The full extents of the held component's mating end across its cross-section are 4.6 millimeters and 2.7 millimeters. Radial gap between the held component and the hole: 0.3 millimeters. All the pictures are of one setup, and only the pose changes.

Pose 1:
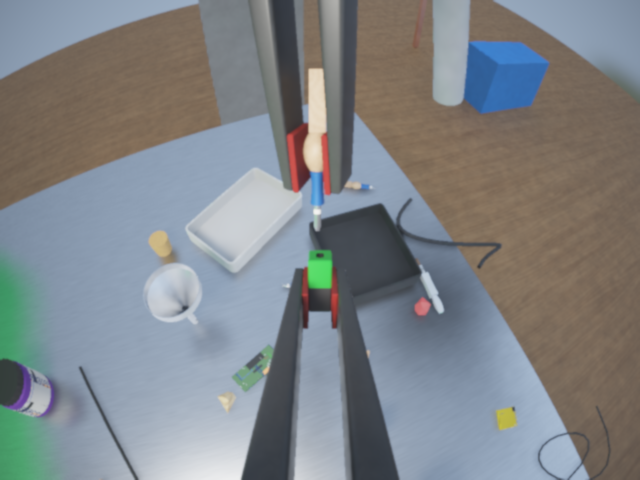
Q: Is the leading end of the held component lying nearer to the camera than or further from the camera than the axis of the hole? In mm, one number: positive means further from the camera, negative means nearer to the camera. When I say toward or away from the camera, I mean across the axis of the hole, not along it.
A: -3

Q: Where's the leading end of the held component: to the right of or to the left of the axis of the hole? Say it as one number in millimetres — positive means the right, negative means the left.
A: -1

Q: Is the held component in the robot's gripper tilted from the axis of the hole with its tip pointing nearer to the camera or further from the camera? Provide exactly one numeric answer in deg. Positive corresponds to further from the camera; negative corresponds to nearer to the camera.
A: 0
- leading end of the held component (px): (317, 230)
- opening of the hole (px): (320, 255)
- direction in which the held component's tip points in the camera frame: [0.00, 0.93, 0.36]

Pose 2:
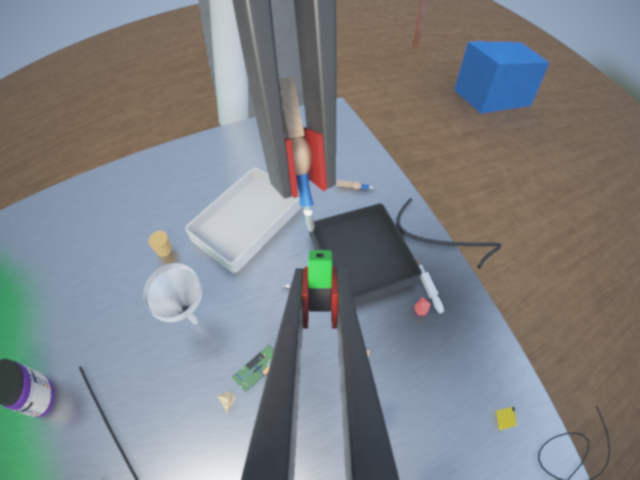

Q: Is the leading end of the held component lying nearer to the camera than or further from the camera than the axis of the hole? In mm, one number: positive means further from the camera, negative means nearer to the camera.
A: 2

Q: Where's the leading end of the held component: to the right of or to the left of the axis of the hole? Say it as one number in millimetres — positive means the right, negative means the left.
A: -3

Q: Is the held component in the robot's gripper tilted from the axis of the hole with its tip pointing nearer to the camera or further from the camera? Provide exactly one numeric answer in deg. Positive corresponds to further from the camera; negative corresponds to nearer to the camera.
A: -3
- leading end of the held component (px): (311, 230)
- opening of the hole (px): (320, 255)
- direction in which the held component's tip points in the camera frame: [0.16, 0.93, 0.32]
